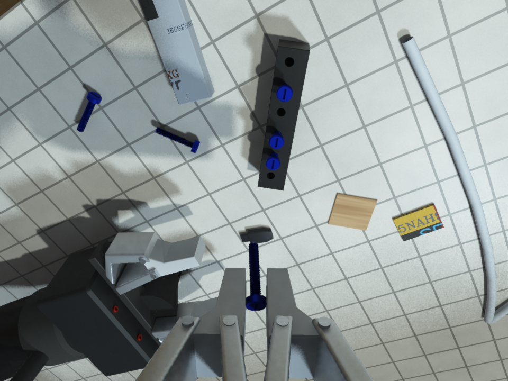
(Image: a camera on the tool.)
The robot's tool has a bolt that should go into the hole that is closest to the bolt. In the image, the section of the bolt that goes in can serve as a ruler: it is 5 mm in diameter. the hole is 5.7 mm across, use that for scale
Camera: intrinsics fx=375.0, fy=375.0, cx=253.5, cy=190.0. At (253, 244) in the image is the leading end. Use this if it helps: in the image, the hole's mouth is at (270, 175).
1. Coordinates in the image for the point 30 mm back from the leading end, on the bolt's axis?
(256, 302)
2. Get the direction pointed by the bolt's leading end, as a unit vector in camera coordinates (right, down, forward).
[-0.04, -0.76, 0.65]
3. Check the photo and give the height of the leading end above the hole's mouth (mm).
85 mm
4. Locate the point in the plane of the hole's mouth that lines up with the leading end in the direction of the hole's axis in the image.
(265, 164)
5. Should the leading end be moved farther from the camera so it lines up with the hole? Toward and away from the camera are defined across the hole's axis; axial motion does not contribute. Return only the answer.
yes
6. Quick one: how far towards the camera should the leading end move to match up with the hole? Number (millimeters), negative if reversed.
-8
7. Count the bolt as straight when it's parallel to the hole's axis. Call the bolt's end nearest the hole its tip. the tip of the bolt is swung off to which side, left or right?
left
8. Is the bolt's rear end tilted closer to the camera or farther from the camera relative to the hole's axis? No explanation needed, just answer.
farther
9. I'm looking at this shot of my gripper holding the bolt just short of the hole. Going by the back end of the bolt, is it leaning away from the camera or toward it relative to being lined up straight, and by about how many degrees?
Away from the camera, 17°
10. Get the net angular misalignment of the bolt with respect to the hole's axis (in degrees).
19°
